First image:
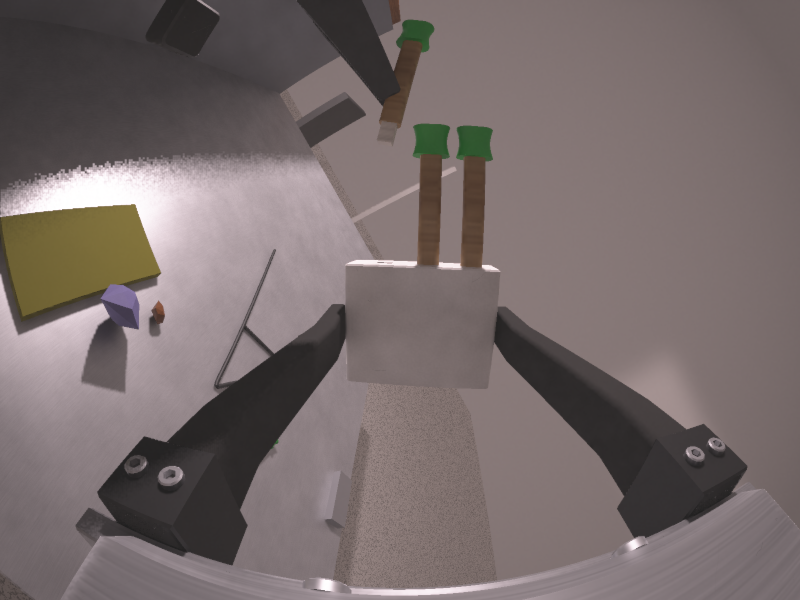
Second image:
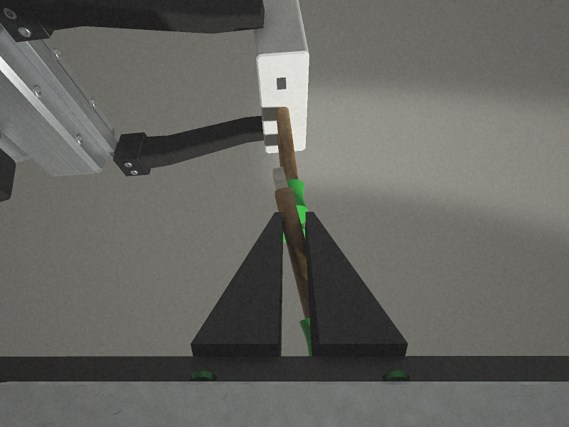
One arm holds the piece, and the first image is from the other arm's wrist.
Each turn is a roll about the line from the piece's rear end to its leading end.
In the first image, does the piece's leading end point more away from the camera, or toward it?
Toward
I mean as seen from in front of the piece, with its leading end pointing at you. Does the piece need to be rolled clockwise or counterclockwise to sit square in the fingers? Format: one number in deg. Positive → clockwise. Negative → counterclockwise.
2
